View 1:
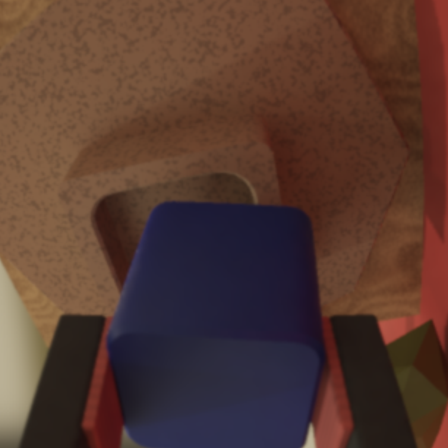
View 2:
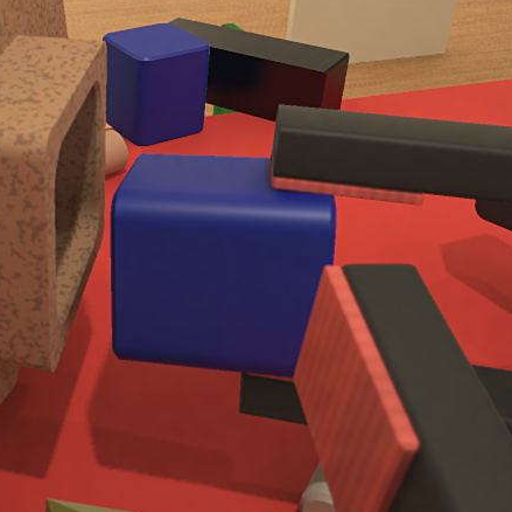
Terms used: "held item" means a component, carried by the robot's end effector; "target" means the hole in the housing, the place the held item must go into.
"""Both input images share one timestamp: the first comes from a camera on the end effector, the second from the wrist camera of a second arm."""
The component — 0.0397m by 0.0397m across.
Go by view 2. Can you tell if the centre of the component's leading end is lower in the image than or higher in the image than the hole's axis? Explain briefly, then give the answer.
Leading end at (126, 251), hole at (80, 199)
Gap along the axis ≈ 10.9 mm
Pushed straight in, it lands at (81, 245)
Its miss has a component of 45.6 px toward the bottom of the picture
Scale that way ≈ 4.31 px/mm
Offset = 45.6 / 4.31 = 10.6 mm
Final answer: lower
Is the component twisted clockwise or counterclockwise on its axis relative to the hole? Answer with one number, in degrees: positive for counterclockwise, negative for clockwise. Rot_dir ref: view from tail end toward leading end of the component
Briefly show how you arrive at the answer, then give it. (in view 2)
Across its leading end, its midline runs from (126, 174) to (127, 323)
Matched to the hole, that would run from (122, 181) to (130, 314)
So it's rolled about 12° clockwise
Final answer: -12
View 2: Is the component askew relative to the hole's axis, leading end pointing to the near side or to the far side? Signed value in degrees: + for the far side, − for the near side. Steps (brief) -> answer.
If it were straight, the component would be seen about 83° from end-on
It's seen about 80° from end-on
Its tail end leans 83 - 80 = 3° to the near side, so its leading end points to the far side
Final answer: 3
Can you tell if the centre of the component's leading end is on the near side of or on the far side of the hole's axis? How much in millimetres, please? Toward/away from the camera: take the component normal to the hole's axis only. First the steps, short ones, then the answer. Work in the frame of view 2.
View 2: leading end at (126, 251), hole at (80, 199)
View 1: leading end at (229, 267), hole at (184, 252)
Let g be the gap along the axis, d the offset away from view 2's camera, and s the offset downward in view 2
s ≈ 10.6 mm
In view 2 it looks 12.1 mm out along the axis: 0.98 g + 0.19 d - 0.01 s = 12.1
In view 1 it looks 2.4 mm out along the axis: 0.58 g - 0.79 d + 0.19 s = 2.4
Solving: g = 11.0 mm, d = 7.6 mm
Final answer: 7.6 mm to the far side
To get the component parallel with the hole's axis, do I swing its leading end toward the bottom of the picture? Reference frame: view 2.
no
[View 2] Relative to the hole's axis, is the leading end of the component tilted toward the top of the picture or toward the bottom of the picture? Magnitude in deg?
4° down
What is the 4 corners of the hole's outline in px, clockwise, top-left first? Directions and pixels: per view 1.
(85, 200), (247, 169), (273, 299), (134, 320)
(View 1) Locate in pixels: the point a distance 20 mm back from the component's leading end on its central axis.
(223, 321)
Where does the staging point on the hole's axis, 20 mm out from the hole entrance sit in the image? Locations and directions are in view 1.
(178, 299)
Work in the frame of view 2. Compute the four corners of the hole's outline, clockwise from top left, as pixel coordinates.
(100, 74), (99, 228), (58, 334), (54, 158)
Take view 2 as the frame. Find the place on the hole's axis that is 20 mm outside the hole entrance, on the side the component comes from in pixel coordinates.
(168, 209)
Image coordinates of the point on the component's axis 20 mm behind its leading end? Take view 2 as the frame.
(213, 257)
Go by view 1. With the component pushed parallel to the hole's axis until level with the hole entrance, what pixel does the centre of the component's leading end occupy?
(229, 243)
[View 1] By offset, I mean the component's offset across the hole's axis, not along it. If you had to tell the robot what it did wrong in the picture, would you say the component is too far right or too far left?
I'd say it's too far right.
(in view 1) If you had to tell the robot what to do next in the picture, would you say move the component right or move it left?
I'd say move it left.
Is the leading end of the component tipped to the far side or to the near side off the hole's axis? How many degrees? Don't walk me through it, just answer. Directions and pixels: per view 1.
1° to the near side
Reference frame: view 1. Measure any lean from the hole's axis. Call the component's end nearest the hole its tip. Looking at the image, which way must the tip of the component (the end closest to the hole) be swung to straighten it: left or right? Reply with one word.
left
